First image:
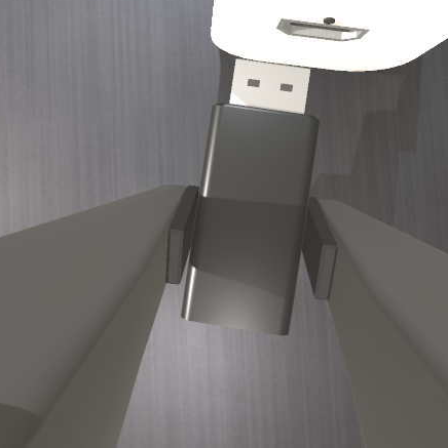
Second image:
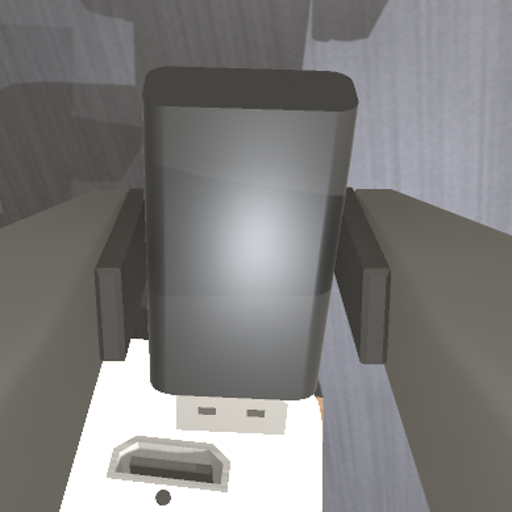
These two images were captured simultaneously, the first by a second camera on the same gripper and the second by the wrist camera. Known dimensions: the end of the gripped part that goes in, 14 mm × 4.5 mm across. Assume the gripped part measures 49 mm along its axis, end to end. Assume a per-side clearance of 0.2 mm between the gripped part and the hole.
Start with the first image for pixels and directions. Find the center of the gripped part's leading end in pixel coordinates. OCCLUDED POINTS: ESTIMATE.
(272,65)

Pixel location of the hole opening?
(320,31)

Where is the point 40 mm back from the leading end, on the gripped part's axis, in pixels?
(241,272)

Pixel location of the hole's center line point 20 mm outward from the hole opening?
(311,136)

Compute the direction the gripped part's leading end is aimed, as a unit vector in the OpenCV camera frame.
[0.15, -0.99, 0.01]

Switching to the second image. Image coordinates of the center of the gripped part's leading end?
(230,419)

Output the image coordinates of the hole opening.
(170,461)

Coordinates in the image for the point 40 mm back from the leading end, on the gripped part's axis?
(244,167)

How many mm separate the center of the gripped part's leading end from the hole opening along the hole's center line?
7 mm

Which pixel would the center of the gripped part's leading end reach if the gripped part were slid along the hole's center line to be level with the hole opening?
(230,448)

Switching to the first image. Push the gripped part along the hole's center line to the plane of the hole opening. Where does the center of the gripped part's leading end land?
(275,32)

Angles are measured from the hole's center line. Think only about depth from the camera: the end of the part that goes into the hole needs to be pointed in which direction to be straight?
Away from the camera

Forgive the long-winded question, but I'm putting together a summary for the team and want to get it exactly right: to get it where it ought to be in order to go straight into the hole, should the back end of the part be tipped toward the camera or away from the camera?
Toward

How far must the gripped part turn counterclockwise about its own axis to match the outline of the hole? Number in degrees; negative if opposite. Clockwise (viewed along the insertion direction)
-5.8

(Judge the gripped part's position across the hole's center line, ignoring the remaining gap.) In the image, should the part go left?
No

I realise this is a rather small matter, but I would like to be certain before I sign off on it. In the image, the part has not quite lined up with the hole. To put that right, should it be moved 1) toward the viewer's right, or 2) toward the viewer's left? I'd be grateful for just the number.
1

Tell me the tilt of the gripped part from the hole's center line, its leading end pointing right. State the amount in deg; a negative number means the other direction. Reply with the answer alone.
3.4

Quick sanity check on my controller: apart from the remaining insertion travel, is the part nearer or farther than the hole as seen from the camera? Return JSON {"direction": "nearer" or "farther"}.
{"direction": "farther"}

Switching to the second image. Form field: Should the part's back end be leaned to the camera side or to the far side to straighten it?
The back end should be leaned 3.3° to the camera side.

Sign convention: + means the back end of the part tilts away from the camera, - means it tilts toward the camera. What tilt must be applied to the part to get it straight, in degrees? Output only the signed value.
-3.3
